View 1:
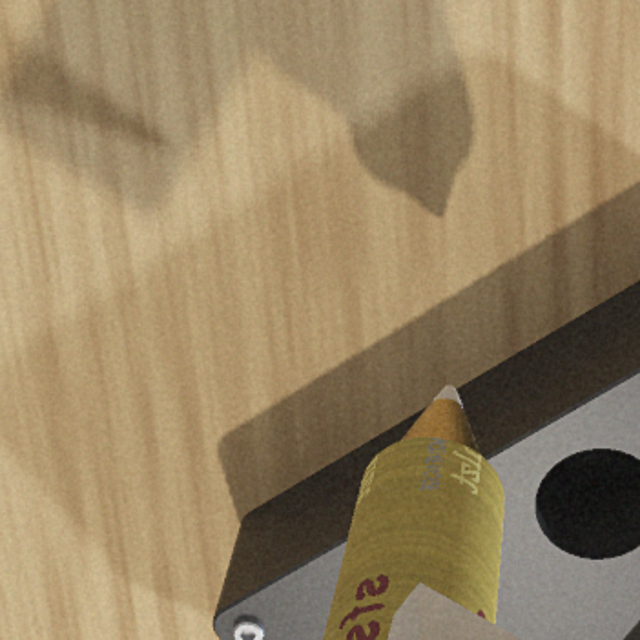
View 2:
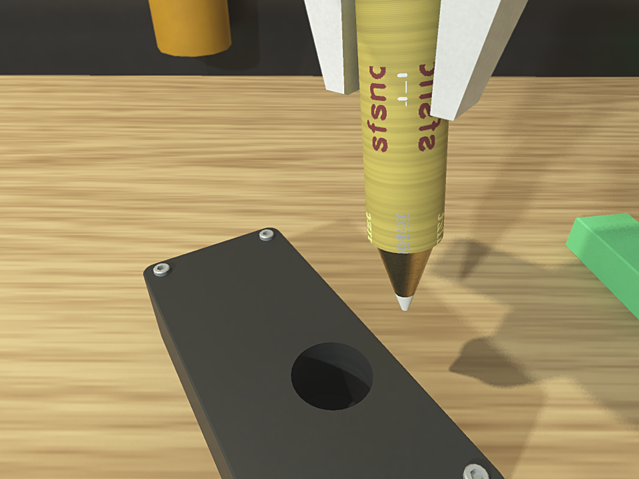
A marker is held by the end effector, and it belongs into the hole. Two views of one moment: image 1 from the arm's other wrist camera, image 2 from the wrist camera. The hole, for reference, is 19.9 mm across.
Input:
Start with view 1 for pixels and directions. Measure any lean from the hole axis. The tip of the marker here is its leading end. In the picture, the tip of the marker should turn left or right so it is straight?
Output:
left
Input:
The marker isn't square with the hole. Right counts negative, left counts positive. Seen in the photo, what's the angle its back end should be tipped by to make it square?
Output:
-5°
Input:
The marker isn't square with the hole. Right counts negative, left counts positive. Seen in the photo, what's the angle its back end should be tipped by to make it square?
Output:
-5°
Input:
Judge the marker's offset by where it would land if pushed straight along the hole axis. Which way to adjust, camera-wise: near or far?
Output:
Far.
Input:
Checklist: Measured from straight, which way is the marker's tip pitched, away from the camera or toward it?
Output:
The tip is pitched 5° toward the camera.
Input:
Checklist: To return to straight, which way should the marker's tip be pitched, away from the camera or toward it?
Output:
The tip should be pitched 5° away from the camera.
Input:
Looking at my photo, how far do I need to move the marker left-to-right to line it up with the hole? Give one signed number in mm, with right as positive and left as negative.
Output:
+20.8 mm
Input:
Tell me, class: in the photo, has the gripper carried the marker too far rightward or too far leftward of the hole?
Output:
It has carried it too far leftward.
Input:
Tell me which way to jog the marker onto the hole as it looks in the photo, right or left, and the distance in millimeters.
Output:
Right, 20.8 millimeters
